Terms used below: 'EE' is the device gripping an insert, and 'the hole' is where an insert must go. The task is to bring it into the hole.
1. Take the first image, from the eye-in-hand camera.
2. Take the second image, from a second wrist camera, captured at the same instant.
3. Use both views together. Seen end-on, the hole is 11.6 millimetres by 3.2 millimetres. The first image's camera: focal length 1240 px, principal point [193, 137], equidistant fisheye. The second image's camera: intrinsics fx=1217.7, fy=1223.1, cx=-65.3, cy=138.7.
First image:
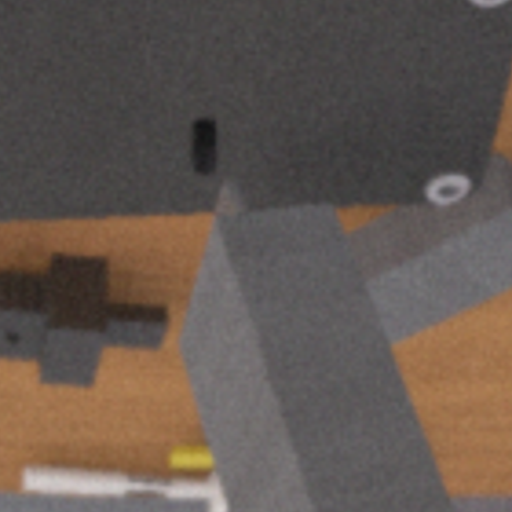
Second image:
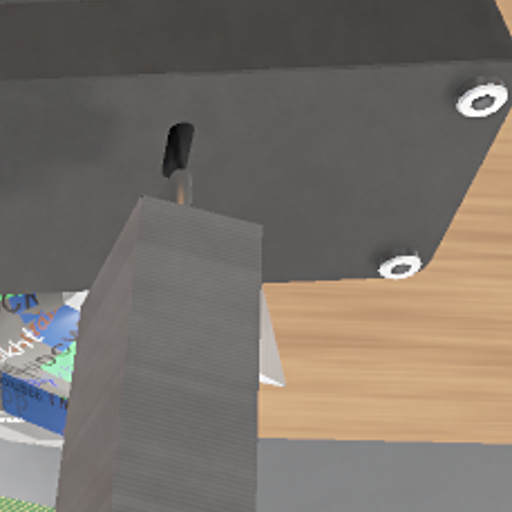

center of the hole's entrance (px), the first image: [205, 147]
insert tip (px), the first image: [226, 203]
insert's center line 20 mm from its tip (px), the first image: [272, 339]
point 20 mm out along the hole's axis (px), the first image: [212, 282]
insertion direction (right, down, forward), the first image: [-0.03, -0.78, 0.63]
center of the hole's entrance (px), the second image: [177, 151]
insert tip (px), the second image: [171, 193]
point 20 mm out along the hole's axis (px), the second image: [204, 283]
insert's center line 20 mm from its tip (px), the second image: [159, 333]
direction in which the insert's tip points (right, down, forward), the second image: [0.18, -0.77, 0.61]
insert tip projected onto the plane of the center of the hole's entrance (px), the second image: [161, 144]
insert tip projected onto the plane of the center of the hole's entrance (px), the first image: [222, 153]
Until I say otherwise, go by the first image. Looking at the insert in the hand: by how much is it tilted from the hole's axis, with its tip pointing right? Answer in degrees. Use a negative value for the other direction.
-12.5
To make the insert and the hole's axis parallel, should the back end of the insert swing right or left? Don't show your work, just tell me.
left
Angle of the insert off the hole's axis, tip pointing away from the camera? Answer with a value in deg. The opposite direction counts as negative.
0.1
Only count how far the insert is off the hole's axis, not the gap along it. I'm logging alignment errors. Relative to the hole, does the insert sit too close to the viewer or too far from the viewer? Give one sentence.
It sits too far from the viewer.
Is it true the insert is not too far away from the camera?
No
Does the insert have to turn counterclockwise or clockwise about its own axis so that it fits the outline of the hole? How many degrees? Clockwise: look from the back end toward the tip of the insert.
counterclockwise, 11.3°
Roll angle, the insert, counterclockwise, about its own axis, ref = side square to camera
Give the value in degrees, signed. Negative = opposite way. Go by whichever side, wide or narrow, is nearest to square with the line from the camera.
-22.1
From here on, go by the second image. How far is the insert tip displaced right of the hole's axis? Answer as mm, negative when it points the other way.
-1.8
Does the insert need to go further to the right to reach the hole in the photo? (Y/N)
Y
